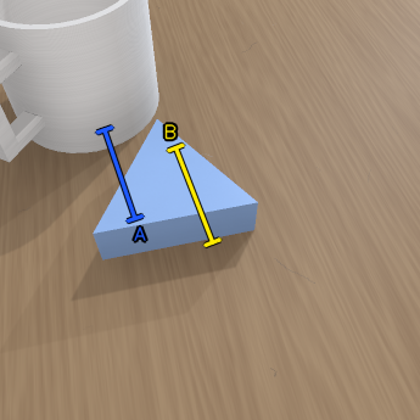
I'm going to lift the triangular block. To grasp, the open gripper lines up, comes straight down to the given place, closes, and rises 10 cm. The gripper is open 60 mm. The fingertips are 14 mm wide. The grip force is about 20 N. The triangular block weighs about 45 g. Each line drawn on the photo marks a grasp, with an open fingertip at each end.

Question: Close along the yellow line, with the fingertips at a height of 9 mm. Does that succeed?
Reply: No.
